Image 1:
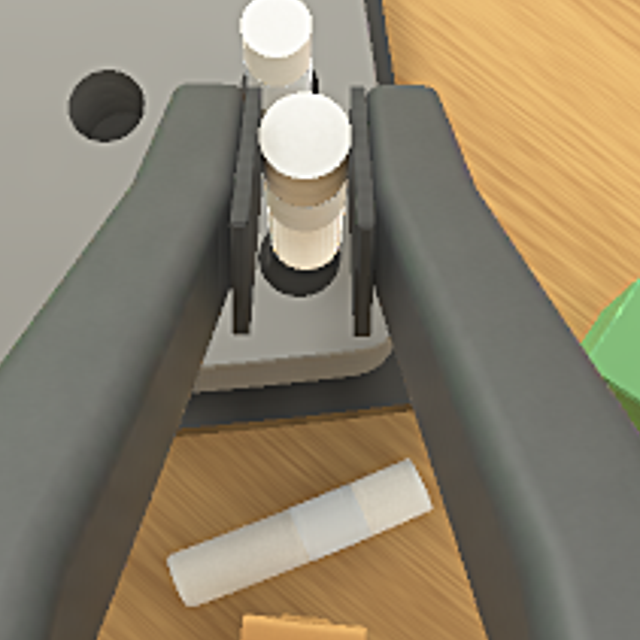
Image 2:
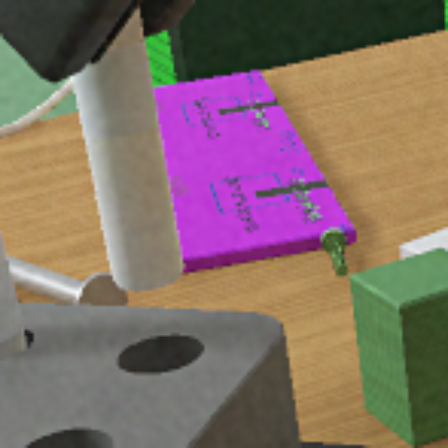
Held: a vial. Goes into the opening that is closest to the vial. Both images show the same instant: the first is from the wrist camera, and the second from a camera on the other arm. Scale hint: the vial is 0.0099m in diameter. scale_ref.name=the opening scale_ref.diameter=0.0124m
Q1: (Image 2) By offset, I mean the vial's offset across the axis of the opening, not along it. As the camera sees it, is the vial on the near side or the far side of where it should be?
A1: the far side
